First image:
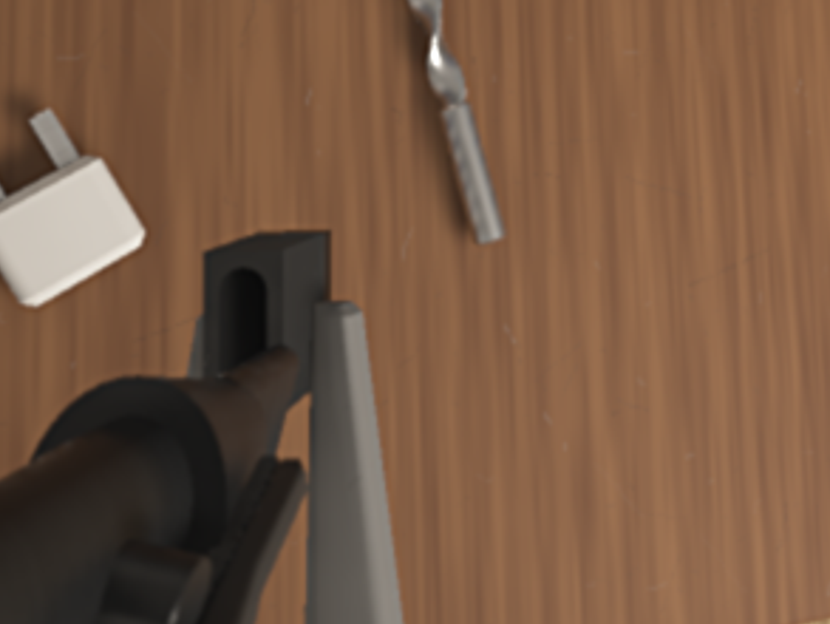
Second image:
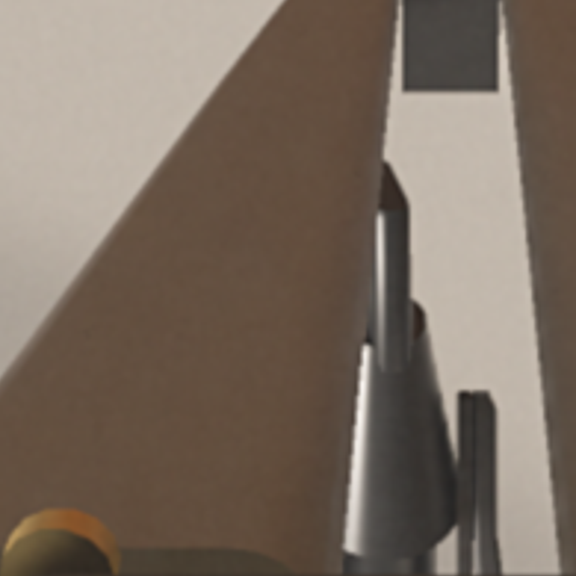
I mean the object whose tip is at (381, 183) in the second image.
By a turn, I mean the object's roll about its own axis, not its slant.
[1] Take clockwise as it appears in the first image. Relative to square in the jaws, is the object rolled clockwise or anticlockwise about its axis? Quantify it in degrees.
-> clockwise, 14 degrees
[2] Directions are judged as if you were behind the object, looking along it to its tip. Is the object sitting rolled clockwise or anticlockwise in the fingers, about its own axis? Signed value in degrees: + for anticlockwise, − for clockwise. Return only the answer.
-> -14
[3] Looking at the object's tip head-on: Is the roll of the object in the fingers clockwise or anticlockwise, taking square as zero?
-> anticlockwise
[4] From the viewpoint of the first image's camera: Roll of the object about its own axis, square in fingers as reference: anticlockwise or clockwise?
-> clockwise
